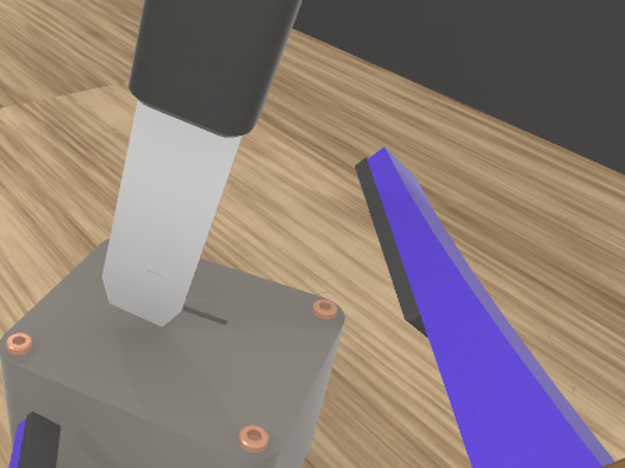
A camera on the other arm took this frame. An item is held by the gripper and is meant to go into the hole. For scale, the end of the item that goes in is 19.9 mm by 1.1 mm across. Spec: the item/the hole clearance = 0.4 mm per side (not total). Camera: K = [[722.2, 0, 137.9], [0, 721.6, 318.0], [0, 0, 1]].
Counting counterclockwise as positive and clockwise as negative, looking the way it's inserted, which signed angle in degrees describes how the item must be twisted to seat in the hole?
-6°
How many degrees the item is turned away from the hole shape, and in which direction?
6° counterclockwise
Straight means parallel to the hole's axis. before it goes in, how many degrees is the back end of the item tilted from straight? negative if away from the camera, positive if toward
+11°
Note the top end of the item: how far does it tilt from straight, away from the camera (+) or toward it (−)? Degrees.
-11°
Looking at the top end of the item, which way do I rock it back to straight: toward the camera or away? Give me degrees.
Away from the camera, 11°
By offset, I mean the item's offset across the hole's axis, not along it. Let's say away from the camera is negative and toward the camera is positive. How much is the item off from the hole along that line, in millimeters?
+5.4 mm
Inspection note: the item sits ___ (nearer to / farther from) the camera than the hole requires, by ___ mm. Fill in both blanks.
Nearer to, 5.4 mm
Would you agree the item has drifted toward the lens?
Yes
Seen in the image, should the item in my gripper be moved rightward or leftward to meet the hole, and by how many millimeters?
Rightward, 12.4 mm
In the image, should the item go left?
No
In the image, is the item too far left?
Yes
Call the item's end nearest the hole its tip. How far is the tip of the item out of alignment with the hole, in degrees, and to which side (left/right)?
9 degrees, left
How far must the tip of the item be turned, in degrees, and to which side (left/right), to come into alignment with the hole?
9 degrees, right
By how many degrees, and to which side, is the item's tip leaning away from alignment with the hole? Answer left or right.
9 degrees, left
